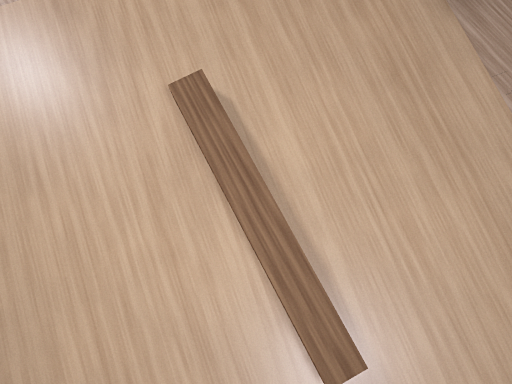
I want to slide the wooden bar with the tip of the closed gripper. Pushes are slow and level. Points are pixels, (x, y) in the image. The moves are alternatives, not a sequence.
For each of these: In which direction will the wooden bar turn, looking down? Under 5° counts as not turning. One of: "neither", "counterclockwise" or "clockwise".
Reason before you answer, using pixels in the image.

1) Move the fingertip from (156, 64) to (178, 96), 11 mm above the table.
Center of mass: (259, 217)
Looking along the push, its line passes 1 mm left of the center of mass.
That leaves almost no lever to turn it.
Answer: neither

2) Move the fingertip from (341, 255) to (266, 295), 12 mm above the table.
Center of mass: (259, 217)
Looking along the push, its line passes 43 mm left of the center of mass.
Pushing on the left turns it clockwise.
Answer: clockwise

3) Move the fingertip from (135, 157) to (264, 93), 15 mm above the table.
Center of mass: (259, 217)
Looking along the push, its line passes 69 mm left of the center of mass.
Pushing on the left turns it clockwise.
Answer: clockwise

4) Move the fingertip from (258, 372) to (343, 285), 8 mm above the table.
Center of mass: (259, 217)
Looking along the push, its line passes 63 mm right of the center of mass.
Pushing on the right turns it counterclockwise.
Answer: counterclockwise

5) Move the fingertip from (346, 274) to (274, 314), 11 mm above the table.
Center of mass: (259, 217)
Looking along the push, its line passes 54 mm left of the center of mass.
Pushing on the left turns it clockwise.
Answer: clockwise

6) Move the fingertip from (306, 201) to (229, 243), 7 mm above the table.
Center of mass: (259, 217)
Looking along the push, its line passes 5 mm left of the center of mass.
Pushing on the left turns it clockwise.
Answer: clockwise

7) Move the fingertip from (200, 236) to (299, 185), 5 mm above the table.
Center of mass: (259, 217)
Looking along the push, its line passes 7 mm left of the center of mass.
Pushing on the left turns it clockwise.
Answer: clockwise
